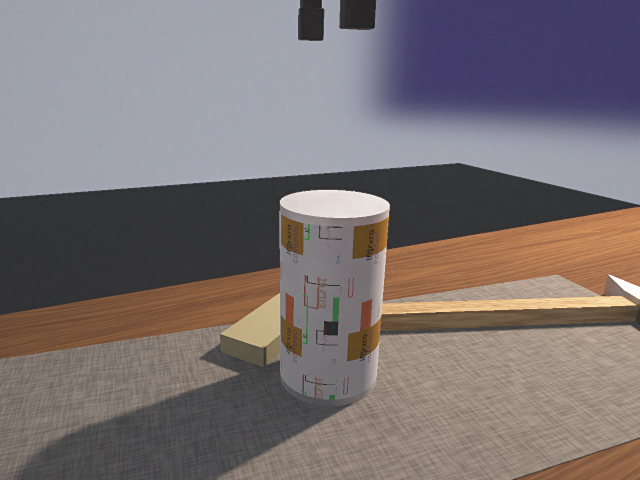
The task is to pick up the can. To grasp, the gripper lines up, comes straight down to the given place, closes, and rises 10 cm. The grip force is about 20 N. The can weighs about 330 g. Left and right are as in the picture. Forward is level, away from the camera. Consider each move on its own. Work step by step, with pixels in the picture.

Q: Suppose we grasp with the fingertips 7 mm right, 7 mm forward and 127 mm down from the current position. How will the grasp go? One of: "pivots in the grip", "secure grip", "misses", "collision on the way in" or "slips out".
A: Open fingertips: (318, 238) and (353, 280)
Their height above the table: 87 mm
Way in: clear.
The fingers overlap it by 35 mm from their tips.
Width at the pads: 65 mm
Once gripped, the pads press on it head-on.
Weight: about 330 g
Center of mass: (331, 294), 0 mm horizontally from the middle of where it's gripped
The pads can hold that.
Answer: secure grip

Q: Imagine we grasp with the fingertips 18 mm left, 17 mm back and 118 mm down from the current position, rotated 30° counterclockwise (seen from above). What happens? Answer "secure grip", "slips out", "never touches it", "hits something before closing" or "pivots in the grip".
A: Open fingertips: (251, 240) and (340, 275)
Their height above the table: 96 mm
Way in: clear.
The fingers overlap it by 26 mm from their tips.
They meet a corner or a slope.
That's too steep for friction to hold.
Answer: slips out

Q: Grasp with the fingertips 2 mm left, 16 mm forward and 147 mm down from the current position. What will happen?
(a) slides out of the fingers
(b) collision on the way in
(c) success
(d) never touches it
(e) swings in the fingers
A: Open fingertips: (306, 260) and (336, 305)
Their height above the table: 67 mm
Way in: a finger hits the can at (351, 215).
Answer: b

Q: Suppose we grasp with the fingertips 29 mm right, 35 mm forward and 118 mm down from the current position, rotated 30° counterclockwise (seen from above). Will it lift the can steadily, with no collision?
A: Open fingertips: (326, 218) and (412, 244)
Their height above the table: 96 mm
Way in: clear.
The fingers overlap it by 26 mm from their tips.
They meet a corner or a slope.
That's too steep for friction to hold.
Answer: No.

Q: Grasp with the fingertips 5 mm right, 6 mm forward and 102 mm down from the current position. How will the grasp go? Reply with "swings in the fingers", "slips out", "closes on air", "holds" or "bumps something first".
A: Open fingertips: (317, 203) and (353, 237)
Their height above the table: 113 mm
Way in: clear.
The fingers overlap it by 9 mm from their tips.
Width at the pads: 65 mm
Once gripped, the pads press on it head-on.
Weight: about 330 g
Center of mass: (331, 294), 1 mm horizontally from the middle of where it's gripped
The pads can hold that.
Answer: holds

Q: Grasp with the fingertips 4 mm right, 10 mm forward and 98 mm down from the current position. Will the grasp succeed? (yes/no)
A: Open fingertips: (315, 196) and (350, 228)
Their height above the table: 116 mm
Way in: clear.
The fingers overlap it by 6 mm from their tips.
Width at the pads: 65 mm
Once gripped, the pads press on it head-on.
Weight: about 330 g
Center of mass: (331, 294), 1 mm horizontally from the middle of where it's gripped
The pads can hold that.
Answer: yes

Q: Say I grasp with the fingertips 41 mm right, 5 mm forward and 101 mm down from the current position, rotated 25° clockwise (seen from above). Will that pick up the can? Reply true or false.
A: Open fingertips: (389, 238) and (393, 203)
Their height above the table: 113 mm
Way in: clear.
The fingers overlap it by 9 mm from their tips.
They meet a corner or a slope.
That's too steep for friction to hold.
Answer: false

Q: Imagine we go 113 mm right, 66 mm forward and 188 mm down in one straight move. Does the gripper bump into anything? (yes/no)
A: Path of the gripper's tip: (330, 35) to (463, 305)
Height above the table: 214 mm to 26 mm
Nothing is in the way.
Answer: no
